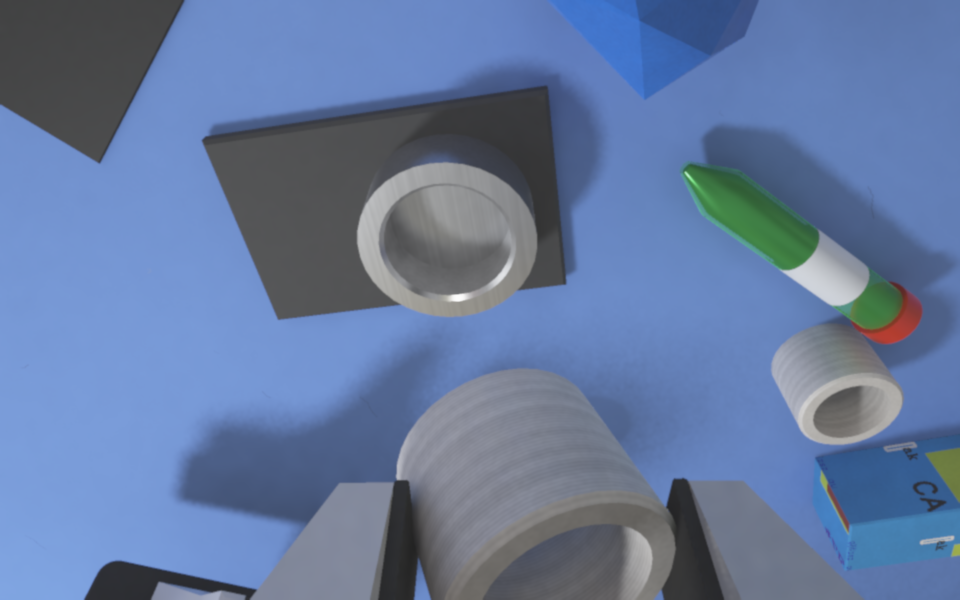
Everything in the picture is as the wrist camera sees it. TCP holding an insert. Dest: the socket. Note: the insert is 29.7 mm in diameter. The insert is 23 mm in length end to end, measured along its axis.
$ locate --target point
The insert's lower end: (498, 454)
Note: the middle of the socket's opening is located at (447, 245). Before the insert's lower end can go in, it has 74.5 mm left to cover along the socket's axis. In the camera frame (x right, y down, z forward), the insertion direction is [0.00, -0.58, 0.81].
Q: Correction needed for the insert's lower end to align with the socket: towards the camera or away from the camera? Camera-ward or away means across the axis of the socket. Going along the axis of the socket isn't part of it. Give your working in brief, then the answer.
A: Leading end at (498, 454), socket at (447, 245)
Gap along the axis ≈ 74.5 mm
Pushed straight in, it lands at (493, 207)
Its miss has a component of 40.4 px towards the camera
Scale that way ≈ 3.63 px/mm
Offset = 40.4 / 3.63 = 11.1 mm
Final answer: Away
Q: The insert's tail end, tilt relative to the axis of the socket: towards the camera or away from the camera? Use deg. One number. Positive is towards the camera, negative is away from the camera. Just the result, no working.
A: 6
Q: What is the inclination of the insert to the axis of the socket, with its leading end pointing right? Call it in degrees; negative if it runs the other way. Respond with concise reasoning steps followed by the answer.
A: Leading end at (498, 454)
20 mm back along its center line: (555, 569)
If it were straight, that would be at (501, 586)
The difference has a component of 52.8 px right
At about 8.44 px/mm, that's 52.8 / 8.44 = 6.3 mm
Its tail end leans asin(6.3 / 20) = 18° that way, so its leading end points left
Final answer: -18
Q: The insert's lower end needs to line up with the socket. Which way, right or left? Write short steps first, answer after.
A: Leading end at (498, 454), socket at (447, 245)
Gap along the axis ≈ 74.5 mm
Pushed straight in, it lands at (493, 207)
Its miss has a component of 44.5 px right
Scale that way ≈ 4.16 px/mm
Offset = 44.5 / 4.16 = 10.7 mm
Final answer: Left
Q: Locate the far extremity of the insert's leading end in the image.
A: (496, 525)
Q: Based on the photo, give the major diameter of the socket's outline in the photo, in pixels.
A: 128 px
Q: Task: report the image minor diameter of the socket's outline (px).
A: 109 px
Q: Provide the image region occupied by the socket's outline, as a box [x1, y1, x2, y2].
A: [383, 187, 511, 297]
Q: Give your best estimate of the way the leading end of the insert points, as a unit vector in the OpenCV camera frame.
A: [-0.32, -0.48, 0.82]
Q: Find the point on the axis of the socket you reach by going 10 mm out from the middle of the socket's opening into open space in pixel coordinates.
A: (445, 268)
